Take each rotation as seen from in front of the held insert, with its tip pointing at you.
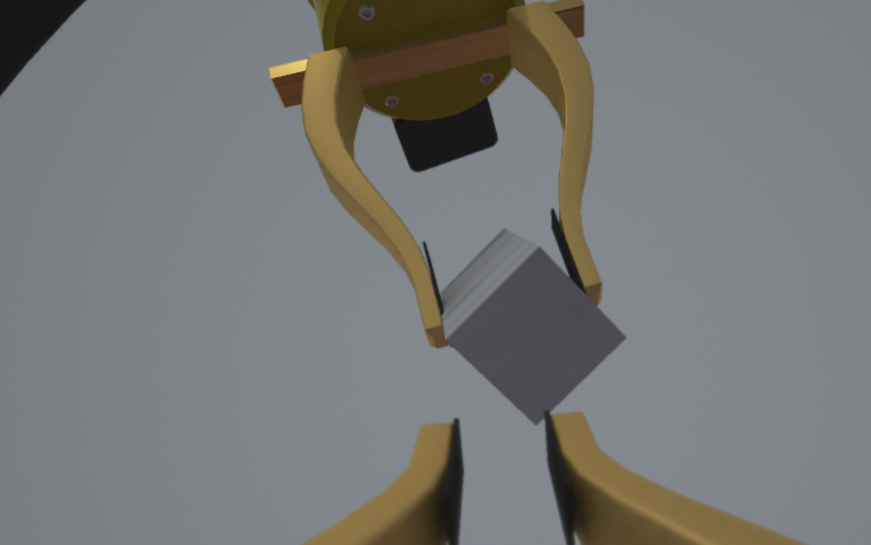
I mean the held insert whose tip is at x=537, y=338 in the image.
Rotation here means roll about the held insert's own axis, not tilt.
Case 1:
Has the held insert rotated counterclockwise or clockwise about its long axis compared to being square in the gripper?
Counterclockwise
